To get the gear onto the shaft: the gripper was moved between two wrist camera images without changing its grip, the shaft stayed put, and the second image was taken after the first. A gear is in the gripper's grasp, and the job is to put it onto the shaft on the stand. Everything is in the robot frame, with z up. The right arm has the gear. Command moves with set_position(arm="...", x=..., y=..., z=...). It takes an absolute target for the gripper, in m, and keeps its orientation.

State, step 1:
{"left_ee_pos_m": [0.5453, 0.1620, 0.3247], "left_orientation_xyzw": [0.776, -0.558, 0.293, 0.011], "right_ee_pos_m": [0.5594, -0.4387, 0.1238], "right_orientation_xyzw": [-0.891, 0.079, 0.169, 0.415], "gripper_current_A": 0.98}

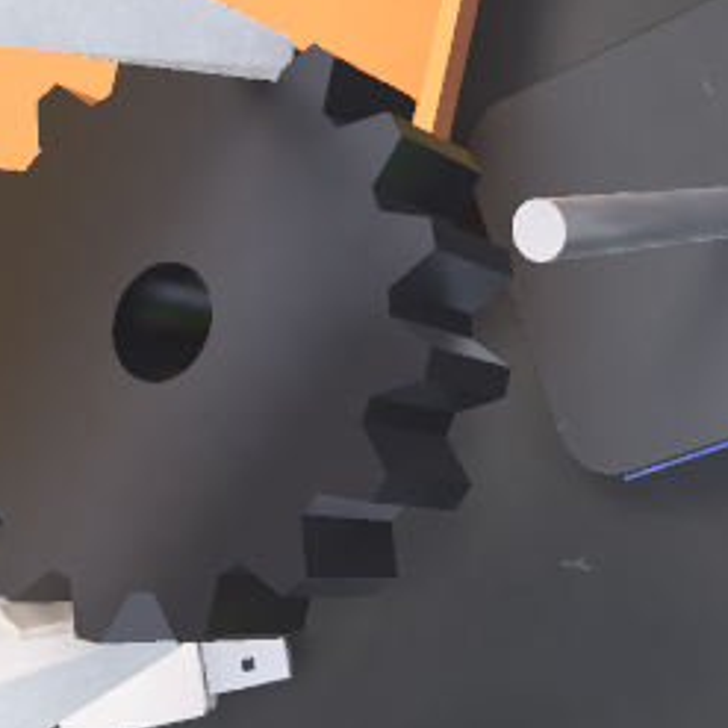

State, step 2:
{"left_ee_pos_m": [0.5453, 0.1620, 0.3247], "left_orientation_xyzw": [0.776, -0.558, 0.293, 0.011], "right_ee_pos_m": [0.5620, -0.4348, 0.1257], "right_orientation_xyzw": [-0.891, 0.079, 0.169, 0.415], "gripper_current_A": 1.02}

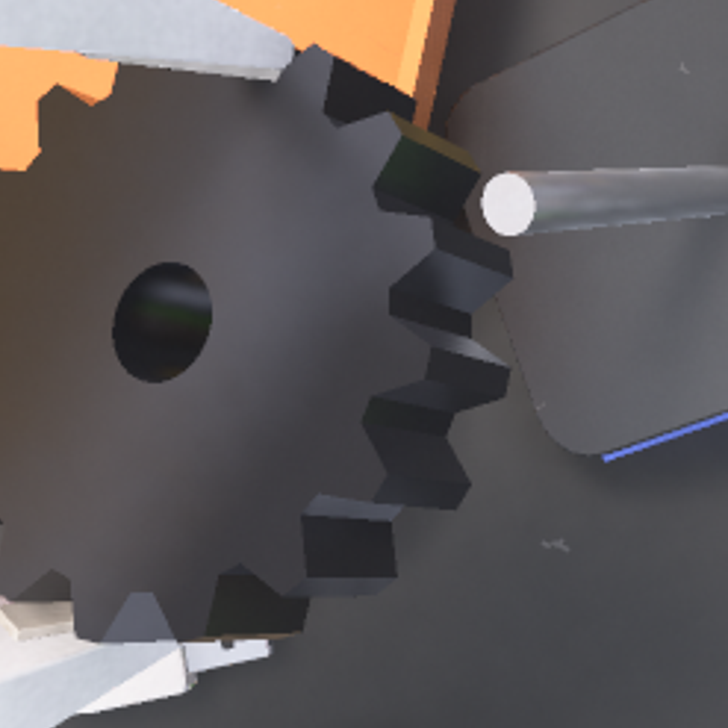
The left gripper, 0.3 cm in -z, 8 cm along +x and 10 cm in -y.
set_position(arm="left", x=0.6253, y=0.0620, z=0.3217)
